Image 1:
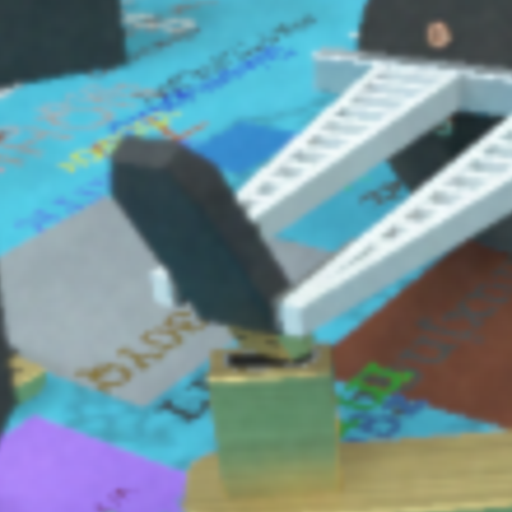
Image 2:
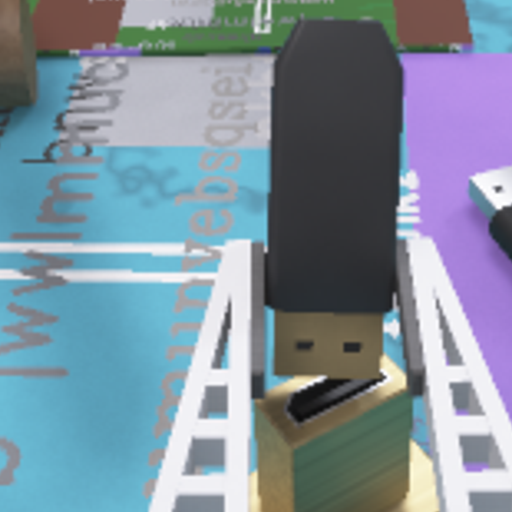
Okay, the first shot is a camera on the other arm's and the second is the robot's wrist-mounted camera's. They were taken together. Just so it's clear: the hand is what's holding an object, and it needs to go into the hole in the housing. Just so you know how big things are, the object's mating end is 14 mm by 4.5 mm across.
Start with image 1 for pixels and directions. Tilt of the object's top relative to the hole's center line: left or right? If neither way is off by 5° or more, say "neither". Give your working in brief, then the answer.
Leading end at (273, 343)
30 mm back along its center line: (192, 224)
If it were straight, that would be at (255, 166)
The difference has a component of 67.4 px left
At about 6.93 px/mm, that's 67.4 / 6.93 = 9.7 mm
Its top leans asin(9.7 / 30) = 19° that way, so its leading end points right
=> Left

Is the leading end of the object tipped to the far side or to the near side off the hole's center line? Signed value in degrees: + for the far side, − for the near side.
+21

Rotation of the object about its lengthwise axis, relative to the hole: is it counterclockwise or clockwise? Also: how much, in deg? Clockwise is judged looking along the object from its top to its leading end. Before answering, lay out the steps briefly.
Across its leading end, its midline runs from (267, 355) to (279, 332)
Matched to the hole, that would run from (274, 355) to (272, 332)
So it's rolled about 32° clockwise
=> Clockwise, 32°

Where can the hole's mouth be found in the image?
(270, 359)

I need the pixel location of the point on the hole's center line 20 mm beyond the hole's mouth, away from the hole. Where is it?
(258, 246)

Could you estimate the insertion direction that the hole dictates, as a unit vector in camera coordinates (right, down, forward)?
[0.03, 0.91, 0.40]

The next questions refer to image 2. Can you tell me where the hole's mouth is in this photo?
(333, 390)

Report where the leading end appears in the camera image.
(326, 372)

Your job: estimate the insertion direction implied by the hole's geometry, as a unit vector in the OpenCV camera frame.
[0.04, 0.82, 0.57]

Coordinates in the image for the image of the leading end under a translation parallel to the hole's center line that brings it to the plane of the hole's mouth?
(326, 390)

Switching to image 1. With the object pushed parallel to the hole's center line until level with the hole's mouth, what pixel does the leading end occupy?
(275, 361)

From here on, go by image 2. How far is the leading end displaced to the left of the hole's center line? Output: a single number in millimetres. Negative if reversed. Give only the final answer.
+1.0

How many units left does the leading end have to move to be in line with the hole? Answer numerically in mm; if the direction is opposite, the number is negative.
-1.0
